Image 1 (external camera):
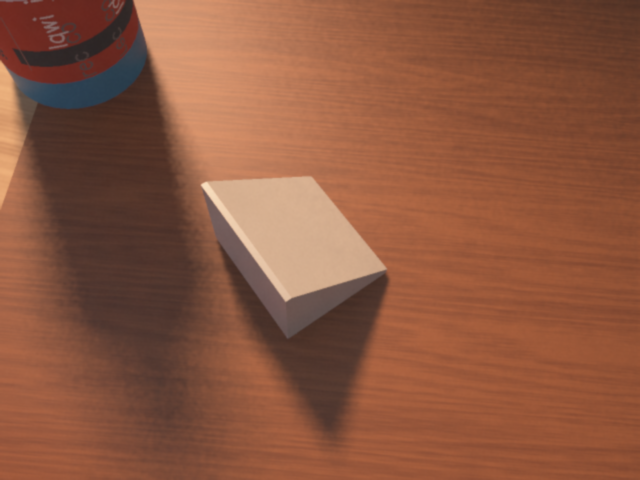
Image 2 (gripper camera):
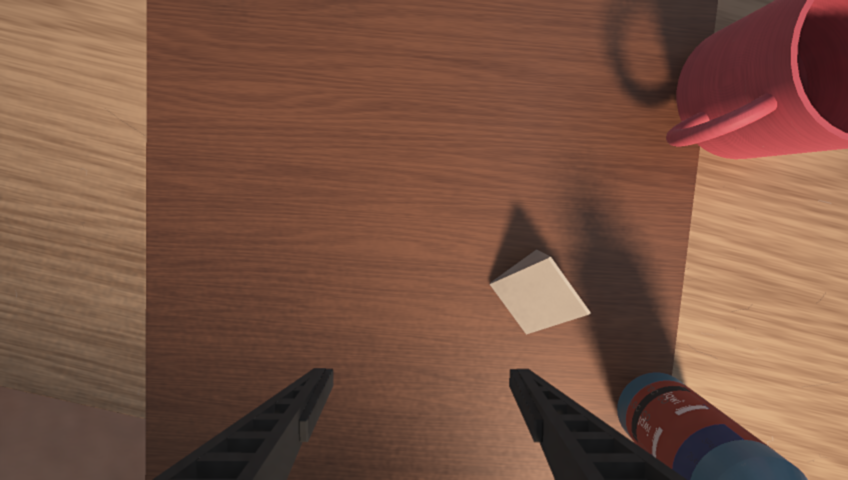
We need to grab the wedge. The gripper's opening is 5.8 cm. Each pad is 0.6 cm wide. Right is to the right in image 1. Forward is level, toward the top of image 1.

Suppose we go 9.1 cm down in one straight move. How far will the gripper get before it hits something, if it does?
All the way
